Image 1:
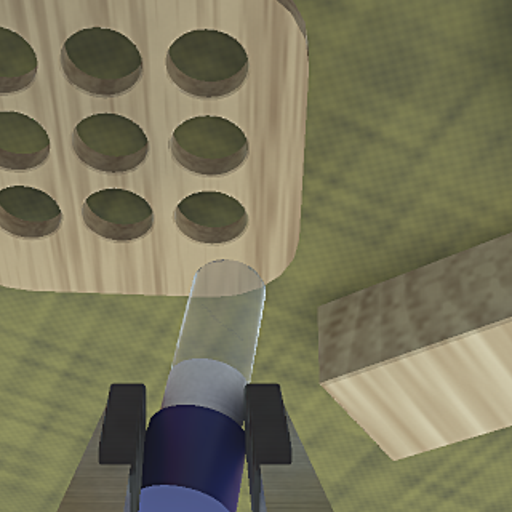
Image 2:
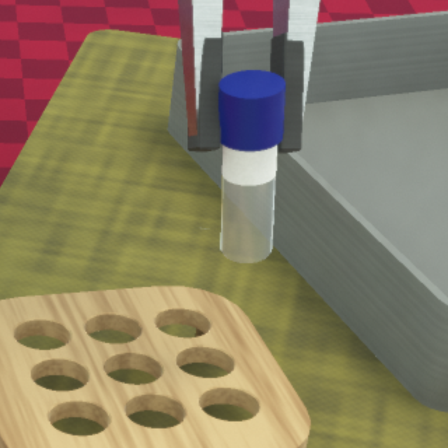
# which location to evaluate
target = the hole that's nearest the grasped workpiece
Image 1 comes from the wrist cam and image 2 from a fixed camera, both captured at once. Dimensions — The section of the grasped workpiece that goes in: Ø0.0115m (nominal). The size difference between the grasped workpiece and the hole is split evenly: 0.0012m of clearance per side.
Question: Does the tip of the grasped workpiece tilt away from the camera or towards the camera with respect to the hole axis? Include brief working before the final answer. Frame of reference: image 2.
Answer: If it were straight, the grasped workpiece would be seen about 62° from end-on
It's seen about 59° from end-on
Its tail end leans 62 - 59 = 3° towards the camera, so its tip points away from the camera
Answer: away
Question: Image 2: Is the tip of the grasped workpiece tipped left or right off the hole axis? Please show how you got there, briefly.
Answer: Tip at (246, 251)
30 mm back along its center line: (250, 129)
If it were straight, that would be at (265, 128)
The difference has a component of 14.4 px left
At about 4.72 px/mm, that's 14.4 / 4.72 = 3.1 mm
Its tail end leans asin(3.1 / 30) = 6° that way, so its tip points right
Answer: right
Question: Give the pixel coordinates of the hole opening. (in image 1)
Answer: (208, 147)
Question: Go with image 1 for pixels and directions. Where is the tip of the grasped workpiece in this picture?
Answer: (230, 282)
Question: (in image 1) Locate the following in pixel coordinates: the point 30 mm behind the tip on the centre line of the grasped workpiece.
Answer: (195, 445)
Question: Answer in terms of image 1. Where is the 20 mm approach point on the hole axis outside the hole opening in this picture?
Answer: (201, 226)
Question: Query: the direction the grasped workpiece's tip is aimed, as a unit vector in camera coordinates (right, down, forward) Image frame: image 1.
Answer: [0.18, -0.65, 0.73]
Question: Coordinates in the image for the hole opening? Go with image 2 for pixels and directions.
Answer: (205, 361)
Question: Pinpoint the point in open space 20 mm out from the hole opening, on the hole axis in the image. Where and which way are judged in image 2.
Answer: (215, 288)
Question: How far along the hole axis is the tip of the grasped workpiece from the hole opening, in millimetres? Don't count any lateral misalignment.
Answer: 30.3 mm
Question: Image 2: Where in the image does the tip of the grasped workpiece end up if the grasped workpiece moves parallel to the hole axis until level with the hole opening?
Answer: (228, 363)
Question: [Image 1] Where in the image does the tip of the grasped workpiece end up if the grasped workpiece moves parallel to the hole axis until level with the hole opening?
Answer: (238, 156)
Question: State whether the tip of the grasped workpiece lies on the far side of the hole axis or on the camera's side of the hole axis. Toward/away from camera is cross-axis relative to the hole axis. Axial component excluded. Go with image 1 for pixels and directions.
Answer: far side
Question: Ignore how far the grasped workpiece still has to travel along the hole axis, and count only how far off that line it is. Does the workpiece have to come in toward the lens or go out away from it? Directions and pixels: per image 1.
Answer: in
